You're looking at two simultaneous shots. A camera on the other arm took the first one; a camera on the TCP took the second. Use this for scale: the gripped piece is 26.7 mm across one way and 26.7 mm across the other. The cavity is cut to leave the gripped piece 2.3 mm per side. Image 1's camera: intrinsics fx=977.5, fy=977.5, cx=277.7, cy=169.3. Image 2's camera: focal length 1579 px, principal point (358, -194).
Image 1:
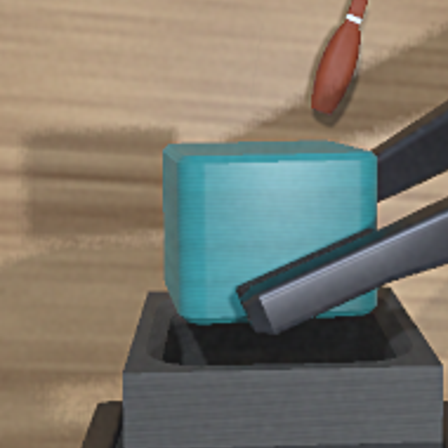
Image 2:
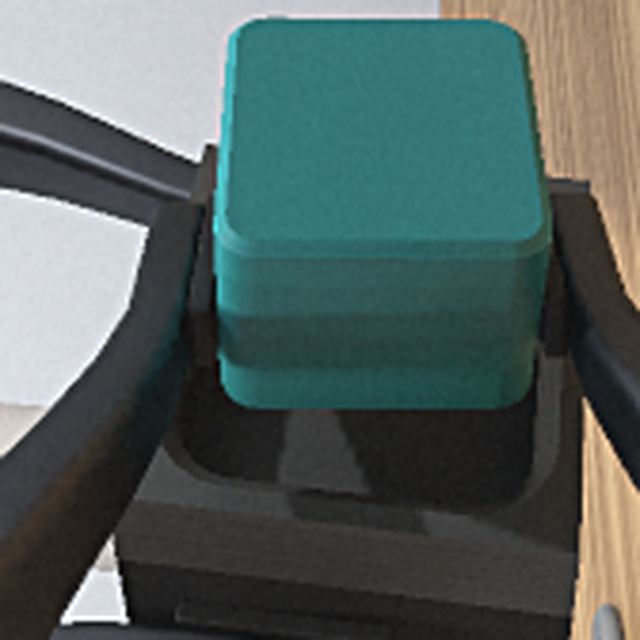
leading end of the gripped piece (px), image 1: (264, 298)
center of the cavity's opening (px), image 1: (276, 323)
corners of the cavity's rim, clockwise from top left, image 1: (171, 297), (369, 293), (404, 356), (158, 361)
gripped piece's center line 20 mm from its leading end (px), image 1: (263, 158)
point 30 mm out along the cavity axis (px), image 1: (274, 113)
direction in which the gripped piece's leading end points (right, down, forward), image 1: [0.01, 1.00, 0.09]
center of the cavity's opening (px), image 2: (369, 323)
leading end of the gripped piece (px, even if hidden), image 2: (373, 284)
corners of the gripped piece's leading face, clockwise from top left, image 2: (243, 178), (497, 179), (522, 405), (230, 404)
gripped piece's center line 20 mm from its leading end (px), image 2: (380, 133)
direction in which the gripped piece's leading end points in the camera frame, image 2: [-0.02, 0.81, 0.58]
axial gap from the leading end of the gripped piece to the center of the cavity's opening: 0.37 cm
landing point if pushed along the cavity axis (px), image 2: (373, 309)
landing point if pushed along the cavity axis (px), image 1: (265, 323)

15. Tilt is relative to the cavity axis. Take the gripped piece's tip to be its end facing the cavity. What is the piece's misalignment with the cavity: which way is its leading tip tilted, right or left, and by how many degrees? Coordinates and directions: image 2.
Left, 2 degrees

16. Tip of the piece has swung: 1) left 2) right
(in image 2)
1

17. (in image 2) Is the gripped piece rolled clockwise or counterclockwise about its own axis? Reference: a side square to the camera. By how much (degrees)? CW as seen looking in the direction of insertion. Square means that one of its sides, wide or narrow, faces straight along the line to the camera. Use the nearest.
counterclockwise, 4°

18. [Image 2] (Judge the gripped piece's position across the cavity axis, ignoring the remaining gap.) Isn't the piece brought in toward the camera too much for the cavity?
No

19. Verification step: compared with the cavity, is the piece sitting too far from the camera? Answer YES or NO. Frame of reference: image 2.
YES

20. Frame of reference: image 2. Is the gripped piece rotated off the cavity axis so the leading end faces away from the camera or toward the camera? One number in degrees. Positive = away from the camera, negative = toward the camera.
0

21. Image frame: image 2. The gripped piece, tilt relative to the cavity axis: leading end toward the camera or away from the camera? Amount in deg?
0°

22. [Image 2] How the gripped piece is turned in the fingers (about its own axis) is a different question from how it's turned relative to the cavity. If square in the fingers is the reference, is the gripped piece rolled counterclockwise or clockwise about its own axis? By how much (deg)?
0°

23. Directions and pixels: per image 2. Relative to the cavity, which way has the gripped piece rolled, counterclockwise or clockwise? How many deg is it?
counterclockwise, 9°

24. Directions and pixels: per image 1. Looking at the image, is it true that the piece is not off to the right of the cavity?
Yes

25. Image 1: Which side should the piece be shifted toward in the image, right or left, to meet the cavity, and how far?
Right, 1.6 mm
